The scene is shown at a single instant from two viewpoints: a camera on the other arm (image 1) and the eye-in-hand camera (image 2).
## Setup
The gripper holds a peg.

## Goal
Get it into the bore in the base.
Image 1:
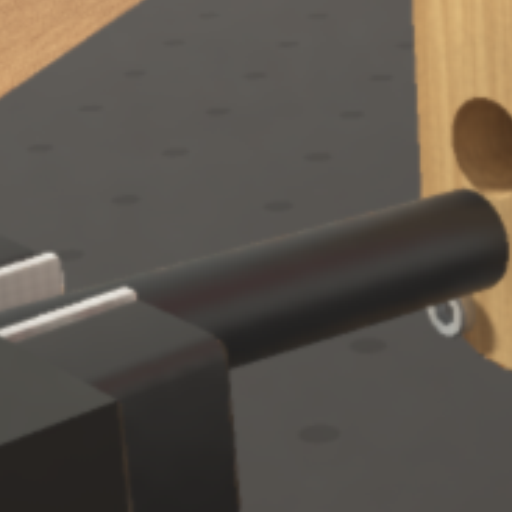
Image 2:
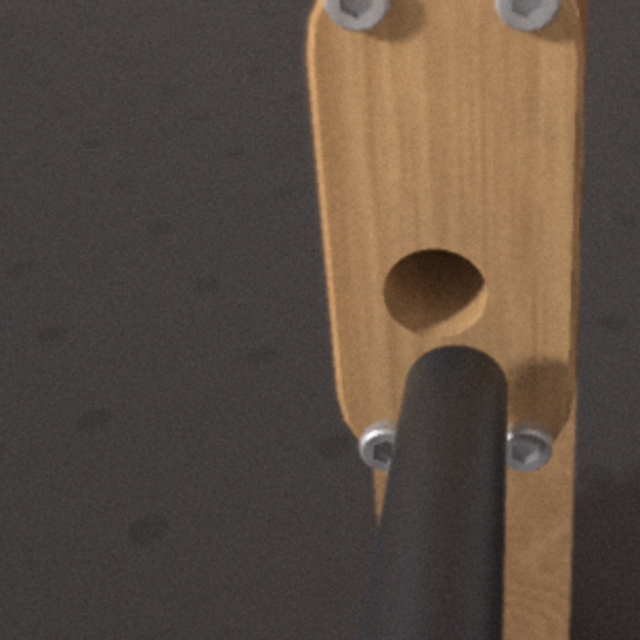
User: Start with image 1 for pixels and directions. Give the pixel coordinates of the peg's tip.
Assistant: (471, 239)
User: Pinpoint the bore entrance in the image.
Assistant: (488, 147)
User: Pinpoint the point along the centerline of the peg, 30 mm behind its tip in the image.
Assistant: (245, 304)
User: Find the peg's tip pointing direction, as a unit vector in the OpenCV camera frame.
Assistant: [0.83, -0.13, 0.55]
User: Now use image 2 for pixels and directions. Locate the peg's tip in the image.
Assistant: (456, 389)
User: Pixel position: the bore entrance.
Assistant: (435, 294)
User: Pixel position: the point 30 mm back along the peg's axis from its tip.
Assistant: (432, 627)
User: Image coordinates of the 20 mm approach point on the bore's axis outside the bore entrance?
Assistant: (417, 419)
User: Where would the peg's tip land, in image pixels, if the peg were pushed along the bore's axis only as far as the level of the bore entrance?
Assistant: (459, 358)
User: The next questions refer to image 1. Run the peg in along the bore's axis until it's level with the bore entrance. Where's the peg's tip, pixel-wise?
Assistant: (507, 226)
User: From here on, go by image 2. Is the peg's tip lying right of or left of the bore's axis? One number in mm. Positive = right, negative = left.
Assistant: 3
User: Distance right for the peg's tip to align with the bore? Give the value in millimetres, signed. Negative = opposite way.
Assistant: -3
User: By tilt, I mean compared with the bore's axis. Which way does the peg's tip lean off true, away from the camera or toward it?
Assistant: Away
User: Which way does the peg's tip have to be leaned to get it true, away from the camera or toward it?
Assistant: Toward
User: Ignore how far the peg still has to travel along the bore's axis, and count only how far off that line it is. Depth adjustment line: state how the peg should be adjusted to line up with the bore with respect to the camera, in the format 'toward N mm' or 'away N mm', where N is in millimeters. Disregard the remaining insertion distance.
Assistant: toward 8 mm
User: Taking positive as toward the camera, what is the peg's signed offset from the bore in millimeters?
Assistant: -8 mm
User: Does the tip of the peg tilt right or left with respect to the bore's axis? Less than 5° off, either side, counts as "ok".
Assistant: ok
